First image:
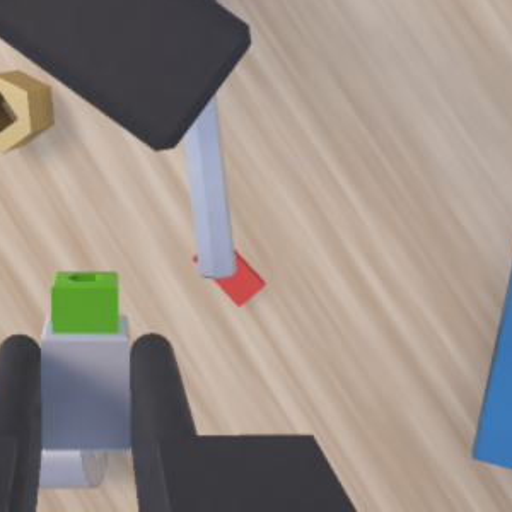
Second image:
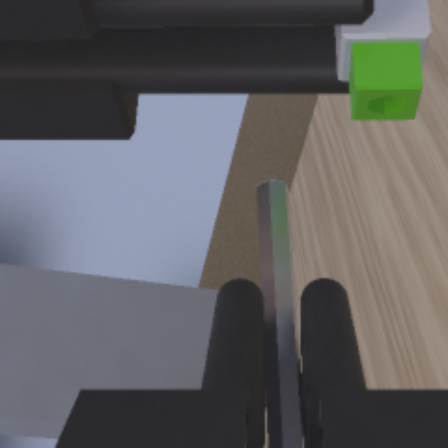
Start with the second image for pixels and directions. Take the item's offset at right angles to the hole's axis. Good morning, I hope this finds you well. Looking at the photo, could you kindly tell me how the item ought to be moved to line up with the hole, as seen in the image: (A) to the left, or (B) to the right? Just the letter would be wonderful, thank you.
B

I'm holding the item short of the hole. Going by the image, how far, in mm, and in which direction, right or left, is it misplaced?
16.6 mm, left

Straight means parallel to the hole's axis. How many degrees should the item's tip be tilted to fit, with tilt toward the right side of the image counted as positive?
3°

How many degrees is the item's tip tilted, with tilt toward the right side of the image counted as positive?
-3°

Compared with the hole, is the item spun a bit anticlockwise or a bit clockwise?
anticlockwise

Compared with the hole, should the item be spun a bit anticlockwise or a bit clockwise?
clockwise

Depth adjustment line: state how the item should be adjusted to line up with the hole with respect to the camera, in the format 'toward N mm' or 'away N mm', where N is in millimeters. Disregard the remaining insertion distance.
toward 17.0 mm

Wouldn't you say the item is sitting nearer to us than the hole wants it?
No

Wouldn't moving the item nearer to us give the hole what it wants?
Yes

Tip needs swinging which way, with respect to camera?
Toward the camera.
